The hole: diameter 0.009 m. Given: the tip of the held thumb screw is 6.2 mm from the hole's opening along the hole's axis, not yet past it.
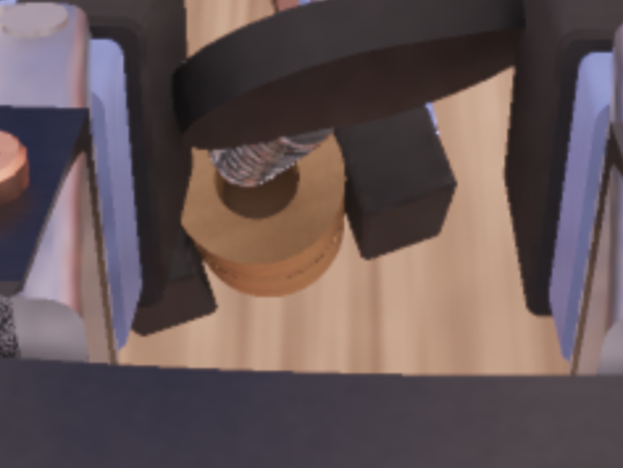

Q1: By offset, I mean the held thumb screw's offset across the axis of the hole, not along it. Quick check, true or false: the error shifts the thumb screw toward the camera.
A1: False
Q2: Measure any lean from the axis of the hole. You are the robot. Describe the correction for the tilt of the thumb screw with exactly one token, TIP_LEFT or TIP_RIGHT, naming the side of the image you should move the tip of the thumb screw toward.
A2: TIP_RIGHT
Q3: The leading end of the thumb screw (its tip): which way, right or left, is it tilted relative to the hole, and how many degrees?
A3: Left, 30°
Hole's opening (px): [256, 177]
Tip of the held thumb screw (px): [241, 150]
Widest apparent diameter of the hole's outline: 85 px
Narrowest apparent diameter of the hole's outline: 82 px
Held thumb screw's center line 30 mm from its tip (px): [399, 37]
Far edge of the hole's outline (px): [245, 138]
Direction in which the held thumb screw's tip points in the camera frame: [-0.51, 0.34, 0.79]
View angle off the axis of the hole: 15 deg
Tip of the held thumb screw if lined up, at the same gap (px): [252, 162]
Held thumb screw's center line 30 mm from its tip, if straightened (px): [211, 47]
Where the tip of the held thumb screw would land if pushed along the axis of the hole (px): [246, 166]
